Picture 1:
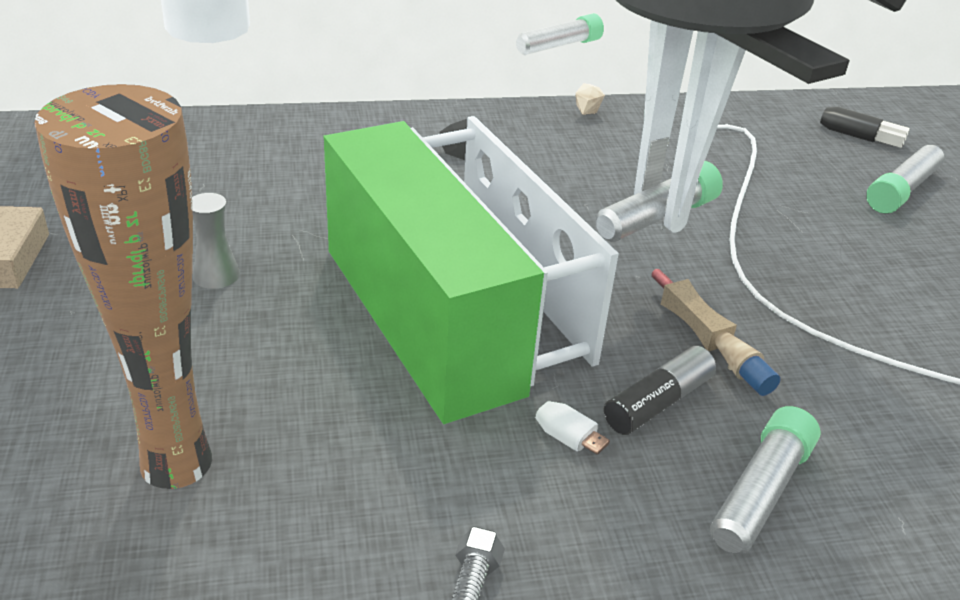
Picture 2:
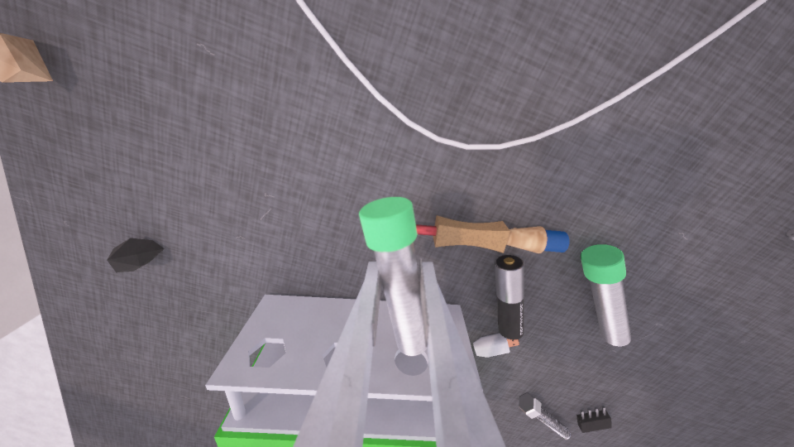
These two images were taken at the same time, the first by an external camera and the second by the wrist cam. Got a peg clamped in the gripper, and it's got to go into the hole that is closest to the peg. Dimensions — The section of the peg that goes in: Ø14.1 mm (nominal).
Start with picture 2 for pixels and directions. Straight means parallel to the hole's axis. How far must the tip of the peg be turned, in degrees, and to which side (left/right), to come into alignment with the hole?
13 degrees, left
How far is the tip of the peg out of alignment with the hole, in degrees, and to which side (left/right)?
13 degrees, right
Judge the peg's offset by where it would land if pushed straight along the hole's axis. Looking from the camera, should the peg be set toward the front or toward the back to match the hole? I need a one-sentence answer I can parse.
It should be set toward the back.
